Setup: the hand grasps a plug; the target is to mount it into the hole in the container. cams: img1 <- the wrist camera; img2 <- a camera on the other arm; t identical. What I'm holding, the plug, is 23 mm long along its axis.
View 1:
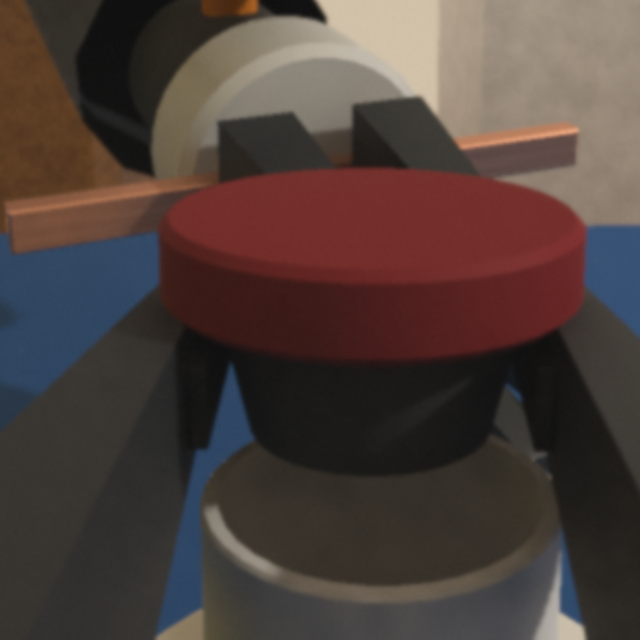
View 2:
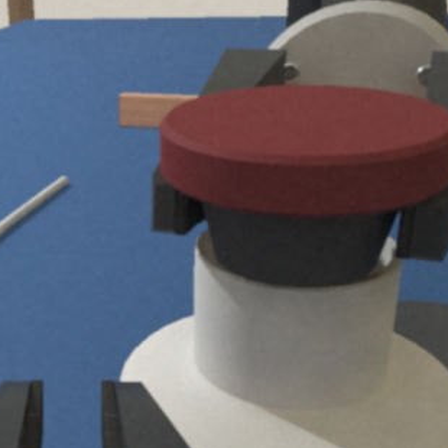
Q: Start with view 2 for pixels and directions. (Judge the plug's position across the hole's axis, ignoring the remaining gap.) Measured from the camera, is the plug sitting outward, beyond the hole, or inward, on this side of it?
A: Inward

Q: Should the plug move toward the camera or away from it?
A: away

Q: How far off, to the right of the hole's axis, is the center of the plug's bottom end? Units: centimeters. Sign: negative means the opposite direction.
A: -0.02
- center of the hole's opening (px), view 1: (381, 490)
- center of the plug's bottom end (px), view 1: (370, 418)
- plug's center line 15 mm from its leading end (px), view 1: (371, 285)
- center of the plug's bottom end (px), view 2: (294, 252)
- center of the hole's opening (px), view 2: (295, 245)
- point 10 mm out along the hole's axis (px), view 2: (299, 192)
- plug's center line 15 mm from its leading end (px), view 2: (299, 166)
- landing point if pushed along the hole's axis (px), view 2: (293, 268)
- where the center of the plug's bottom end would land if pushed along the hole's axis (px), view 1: (370, 443)

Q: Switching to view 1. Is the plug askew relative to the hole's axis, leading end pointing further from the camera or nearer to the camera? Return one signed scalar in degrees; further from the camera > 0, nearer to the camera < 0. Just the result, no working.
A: -1

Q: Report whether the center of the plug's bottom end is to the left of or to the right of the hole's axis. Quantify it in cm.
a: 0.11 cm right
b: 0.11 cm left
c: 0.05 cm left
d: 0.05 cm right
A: b

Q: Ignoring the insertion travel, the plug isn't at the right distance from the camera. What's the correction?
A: Bring it closer to the camera.

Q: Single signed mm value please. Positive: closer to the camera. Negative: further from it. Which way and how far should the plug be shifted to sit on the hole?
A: 10.0

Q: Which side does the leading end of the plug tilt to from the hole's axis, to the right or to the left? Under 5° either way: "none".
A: none
